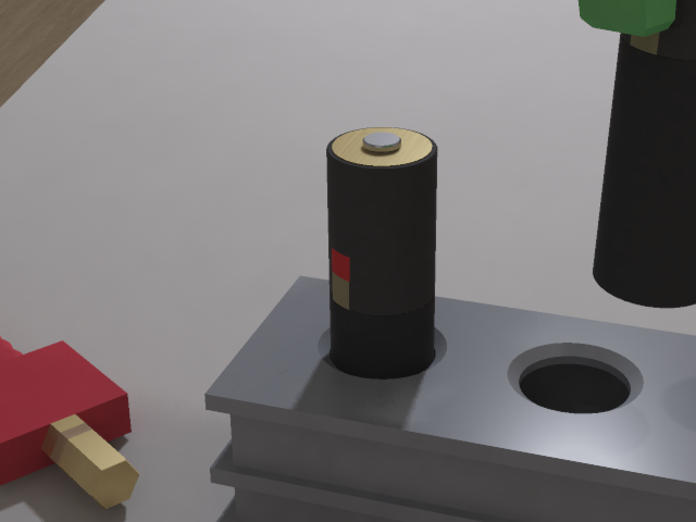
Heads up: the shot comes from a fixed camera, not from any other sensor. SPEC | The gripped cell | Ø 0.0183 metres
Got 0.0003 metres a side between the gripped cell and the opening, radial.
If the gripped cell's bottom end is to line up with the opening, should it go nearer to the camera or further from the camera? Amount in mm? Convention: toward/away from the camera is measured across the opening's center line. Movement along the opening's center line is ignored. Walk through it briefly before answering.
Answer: Tip at (653, 279), opening at (575, 376)
Gap along the axis ≈ 26.5 mm
Pushed straight in, it lands at (639, 426)
Its miss has a component of 43.3 px nearer to the camera
Scale that way ≈ 3.25 px/mm
Offset = 43.3 / 3.25 = 13.3 mm
So: Further, 13.3 mm
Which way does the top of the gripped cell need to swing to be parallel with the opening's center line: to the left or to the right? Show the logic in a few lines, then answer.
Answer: Tip at (653, 279)
30 mm back along its center line: (679, 93)
If it were straight, that would be at (671, 92)
The difference has a component of 7.9 px to the right
At about 7.25 px/mm, that's 7.9 / 7.25 = 1.1 mm
Its top leans asin(1.1 / 30) = 2° that way, so its tip points to the left
So: Left
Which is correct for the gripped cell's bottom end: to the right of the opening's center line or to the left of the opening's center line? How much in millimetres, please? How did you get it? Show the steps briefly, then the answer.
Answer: Tip at (653, 279), opening at (575, 376)
Gap along the axis ≈ 26.5 mm
Pushed straight in, it lands at (639, 426)
Its miss has a component of 67.8 px to the right
Scale that way ≈ 6.19 px/mm
Offset = 67.8 / 6.19 = 11.0 mm
So: Right, 11.0 mm
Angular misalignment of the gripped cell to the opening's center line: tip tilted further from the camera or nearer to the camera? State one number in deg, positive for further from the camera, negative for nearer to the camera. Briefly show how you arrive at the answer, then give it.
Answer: Tip at (653, 279)
30 mm back along its center line: (679, 93)
If it were straight, that would be at (671, 92)
The difference has a component of 1.0 px nearer to the camera
At about 2.44 px/mm, that's 1.0 / 2.44 = 0.4 mm
Its top leans asin(0.4 / 30) = 1° that way, so its tip points further from the camera
So: 1
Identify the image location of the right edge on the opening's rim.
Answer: (631, 382)
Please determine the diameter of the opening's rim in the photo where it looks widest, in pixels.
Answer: 112 px
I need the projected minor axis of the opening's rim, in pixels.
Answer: 58 px
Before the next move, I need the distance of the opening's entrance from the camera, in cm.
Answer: 24.3 cm
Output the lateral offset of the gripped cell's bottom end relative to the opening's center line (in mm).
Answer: 17.2 mm
